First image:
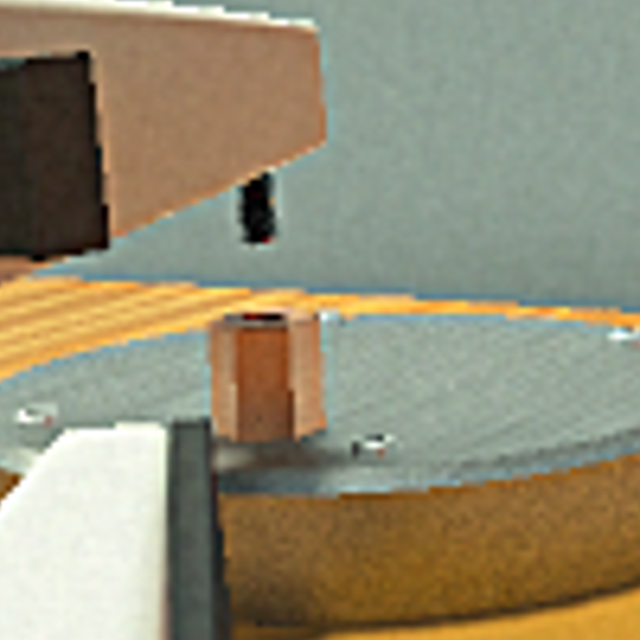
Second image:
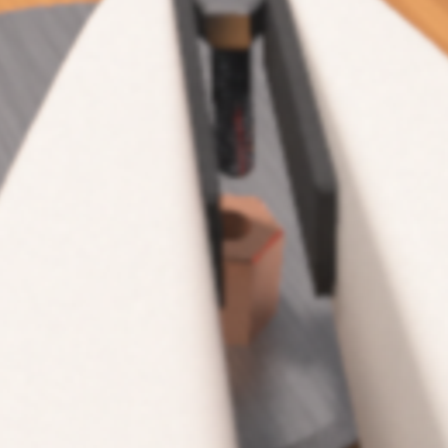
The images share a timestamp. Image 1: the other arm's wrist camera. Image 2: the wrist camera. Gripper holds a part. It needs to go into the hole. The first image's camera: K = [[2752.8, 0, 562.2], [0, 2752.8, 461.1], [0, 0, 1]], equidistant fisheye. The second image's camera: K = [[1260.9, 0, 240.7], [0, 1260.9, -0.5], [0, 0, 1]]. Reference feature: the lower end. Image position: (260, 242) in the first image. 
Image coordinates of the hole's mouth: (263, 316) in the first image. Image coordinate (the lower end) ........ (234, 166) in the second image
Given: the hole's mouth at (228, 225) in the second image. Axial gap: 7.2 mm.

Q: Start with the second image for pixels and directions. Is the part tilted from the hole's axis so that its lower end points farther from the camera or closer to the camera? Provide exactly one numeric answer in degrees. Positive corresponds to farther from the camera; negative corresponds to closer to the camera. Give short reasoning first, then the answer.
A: If it were straight, the part would be seen about 50° from end-on
It's seen about 50° from end-on
Its rear end leans 50 - 50 = 0°
Answer: 0
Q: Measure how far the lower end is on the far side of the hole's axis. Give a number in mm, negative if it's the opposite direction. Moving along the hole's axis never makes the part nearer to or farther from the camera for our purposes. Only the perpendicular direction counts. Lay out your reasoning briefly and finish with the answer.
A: The second image: lower end at (234, 166), hole at (228, 225)
The first image: lower end at (260, 242), hole at (263, 316)
Let g be the gap along the axis, d the offset away from the second image's camera, and s the offset to the right in the second image
s ≈ 0.2 mm
In the second image it looks 5.4 mm out along the axis: 0.74 g + 0.67 d = 5.4
In the first image it looks 0.1 mm across the axis (right is positive): 0.89 d + 0.46 s = 0.1
Solving: g = 7.3 mm, d = 0.0 mm
Answer: 0.0
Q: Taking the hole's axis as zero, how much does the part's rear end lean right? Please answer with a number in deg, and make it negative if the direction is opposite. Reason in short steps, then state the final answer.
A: Lower end at (234, 166)
10 mm back along its center line: (231, 80)
If it were straight, that would be at (240, 79)
The difference has a component of 8.2 px left
At about 11.22 px/mm, that's 8.2 / 11.22 = 0.7 mm
Its rear end leans asin(0.7 / 10) = 4° that way, so its lower end points right
Answer: -4
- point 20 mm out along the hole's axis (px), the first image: (252, 109)
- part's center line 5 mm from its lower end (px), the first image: (255, 190)
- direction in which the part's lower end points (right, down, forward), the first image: [0.09, 0.98, 0.18]
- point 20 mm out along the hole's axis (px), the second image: (239, 54)
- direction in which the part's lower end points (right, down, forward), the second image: [0.02, 0.84, 0.54]
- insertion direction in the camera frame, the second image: [-0.05, 0.85, 0.53]
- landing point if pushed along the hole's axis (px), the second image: (230, 224)
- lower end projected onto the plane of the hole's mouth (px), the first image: (264, 316)
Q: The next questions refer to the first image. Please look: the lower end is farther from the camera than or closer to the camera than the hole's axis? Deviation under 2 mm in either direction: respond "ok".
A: ok
